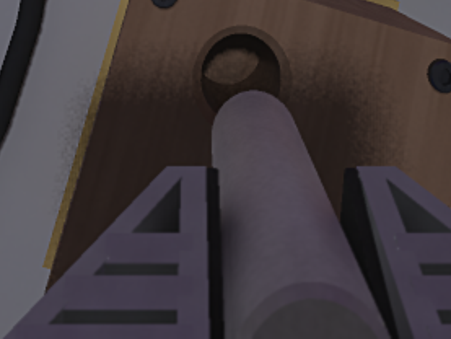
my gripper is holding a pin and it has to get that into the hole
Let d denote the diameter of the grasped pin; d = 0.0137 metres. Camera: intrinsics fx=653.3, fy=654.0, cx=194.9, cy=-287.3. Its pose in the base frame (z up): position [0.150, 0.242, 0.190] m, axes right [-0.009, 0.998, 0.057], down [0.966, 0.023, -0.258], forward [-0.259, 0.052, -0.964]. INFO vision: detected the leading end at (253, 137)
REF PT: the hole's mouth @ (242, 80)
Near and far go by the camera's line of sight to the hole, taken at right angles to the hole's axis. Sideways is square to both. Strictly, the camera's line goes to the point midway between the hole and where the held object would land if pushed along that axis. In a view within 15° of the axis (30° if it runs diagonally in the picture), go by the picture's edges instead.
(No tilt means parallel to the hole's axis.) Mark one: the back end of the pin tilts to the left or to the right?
left

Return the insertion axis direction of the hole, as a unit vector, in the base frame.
[0.00, 0.00, -1.00]

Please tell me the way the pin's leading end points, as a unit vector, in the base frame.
[0.02, 0.06, -1.00]

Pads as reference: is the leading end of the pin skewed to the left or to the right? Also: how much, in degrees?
0°

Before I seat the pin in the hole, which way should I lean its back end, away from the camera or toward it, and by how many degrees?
Away from the camera, by 2 degrees.

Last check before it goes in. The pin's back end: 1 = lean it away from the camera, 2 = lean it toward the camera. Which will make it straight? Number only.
1

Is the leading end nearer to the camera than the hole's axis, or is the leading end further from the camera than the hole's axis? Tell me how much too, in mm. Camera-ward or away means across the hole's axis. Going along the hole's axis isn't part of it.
Further, 5 mm

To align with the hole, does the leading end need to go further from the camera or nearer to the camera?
Nearer

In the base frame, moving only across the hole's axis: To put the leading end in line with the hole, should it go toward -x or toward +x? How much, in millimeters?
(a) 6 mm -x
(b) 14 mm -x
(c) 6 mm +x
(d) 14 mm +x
a

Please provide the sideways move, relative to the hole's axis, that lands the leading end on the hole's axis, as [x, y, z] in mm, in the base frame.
[-5.6, -0.5, 0.0]
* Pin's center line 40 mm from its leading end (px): (287, 275)
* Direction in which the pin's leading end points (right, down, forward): [0.00, 0.27, 0.96]
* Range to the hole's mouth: 13.3 cm
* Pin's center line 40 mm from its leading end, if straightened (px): (310, 282)
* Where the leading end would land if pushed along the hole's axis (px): (245, 115)
